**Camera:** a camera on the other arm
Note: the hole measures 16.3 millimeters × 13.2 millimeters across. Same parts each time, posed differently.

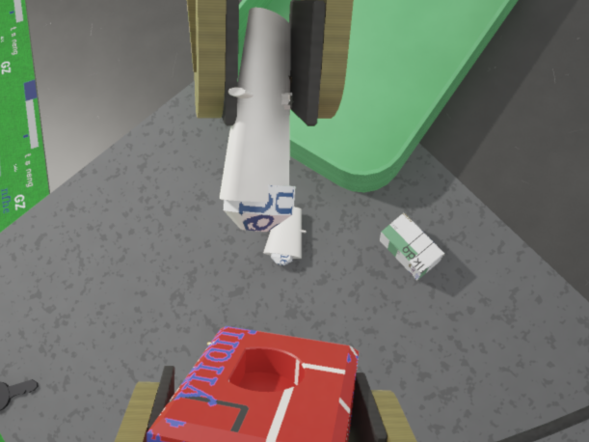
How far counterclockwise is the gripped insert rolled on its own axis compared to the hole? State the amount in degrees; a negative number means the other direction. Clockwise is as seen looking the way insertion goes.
-8
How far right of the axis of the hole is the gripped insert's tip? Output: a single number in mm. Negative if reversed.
-3.1
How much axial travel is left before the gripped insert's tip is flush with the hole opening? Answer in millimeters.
26.2 mm

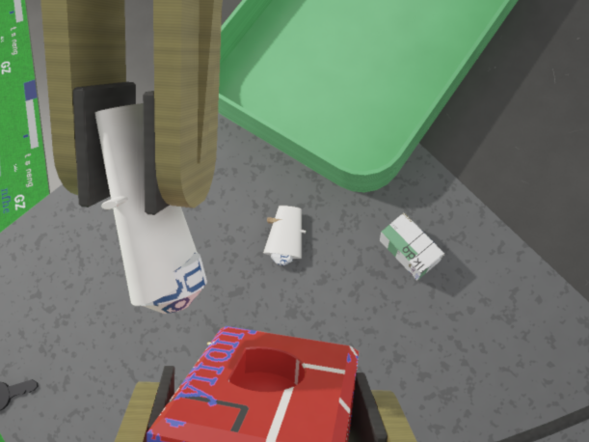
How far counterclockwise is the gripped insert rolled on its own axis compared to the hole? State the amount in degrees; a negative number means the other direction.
0
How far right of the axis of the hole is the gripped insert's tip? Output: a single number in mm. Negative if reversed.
-17.4
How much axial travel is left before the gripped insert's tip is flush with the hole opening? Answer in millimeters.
10.1 mm

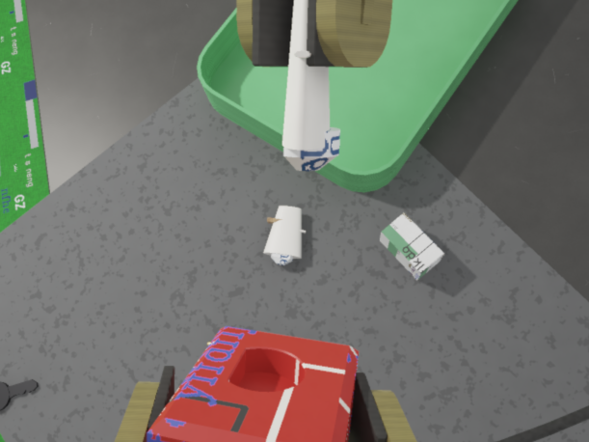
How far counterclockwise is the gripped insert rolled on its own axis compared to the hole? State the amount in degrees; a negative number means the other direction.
+3
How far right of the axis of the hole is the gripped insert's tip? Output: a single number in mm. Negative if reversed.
+6.1
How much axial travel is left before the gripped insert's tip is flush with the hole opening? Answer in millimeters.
34.9 mm
